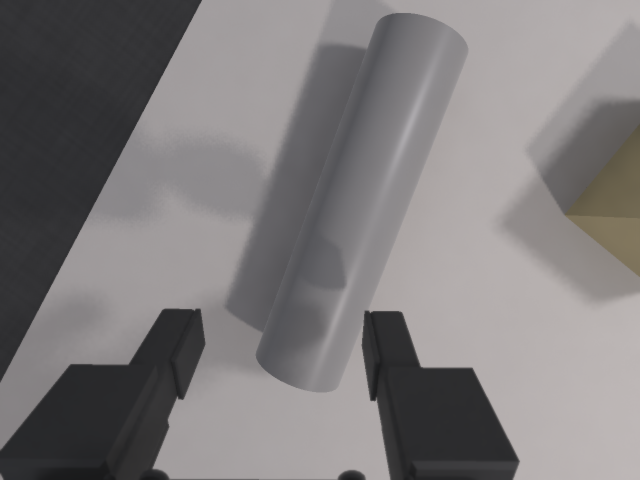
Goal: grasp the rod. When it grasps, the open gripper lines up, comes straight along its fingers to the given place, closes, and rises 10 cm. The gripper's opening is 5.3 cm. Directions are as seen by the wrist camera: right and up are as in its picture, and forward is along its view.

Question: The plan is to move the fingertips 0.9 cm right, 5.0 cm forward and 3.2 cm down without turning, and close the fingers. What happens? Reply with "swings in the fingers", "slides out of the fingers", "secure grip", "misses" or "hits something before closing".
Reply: slides out of the fingers

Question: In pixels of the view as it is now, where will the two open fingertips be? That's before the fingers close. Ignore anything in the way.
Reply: [254, 371] and [369, 372]

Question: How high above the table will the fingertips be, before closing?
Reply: 2.1 cm

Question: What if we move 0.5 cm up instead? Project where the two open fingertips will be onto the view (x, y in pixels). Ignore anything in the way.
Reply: [203, 311] and [362, 313]

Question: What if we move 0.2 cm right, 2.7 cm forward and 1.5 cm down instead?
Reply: [230, 346] and [360, 348]

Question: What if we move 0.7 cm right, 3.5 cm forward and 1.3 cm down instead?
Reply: [244, 337] and [369, 339]

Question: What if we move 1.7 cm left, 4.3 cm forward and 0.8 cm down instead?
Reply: [194, 321] and [313, 323]

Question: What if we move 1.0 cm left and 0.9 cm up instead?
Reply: [172, 299] and [332, 300]

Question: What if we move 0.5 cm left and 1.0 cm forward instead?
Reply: [197, 319] and [345, 321]

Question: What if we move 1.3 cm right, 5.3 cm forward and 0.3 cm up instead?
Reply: [266, 294] and [378, 295]
